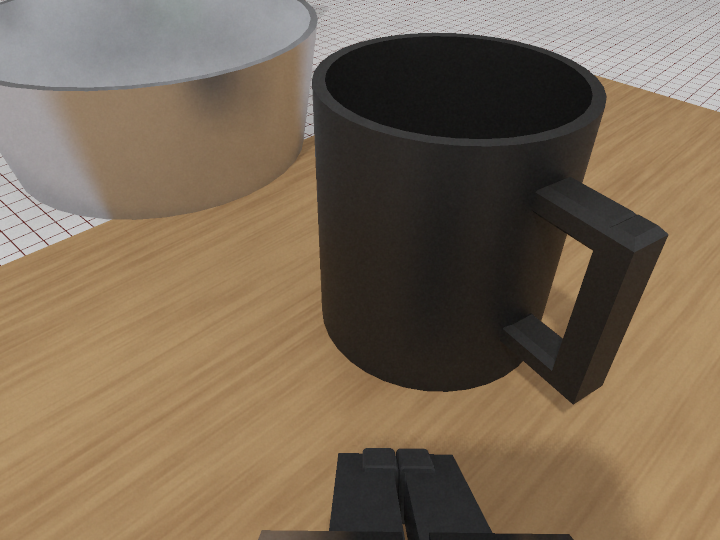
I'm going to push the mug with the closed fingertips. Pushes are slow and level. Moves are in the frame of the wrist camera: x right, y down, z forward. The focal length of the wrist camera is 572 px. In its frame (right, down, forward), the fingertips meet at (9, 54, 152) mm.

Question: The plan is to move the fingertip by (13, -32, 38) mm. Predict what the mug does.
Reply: It slides along with almost no turn.
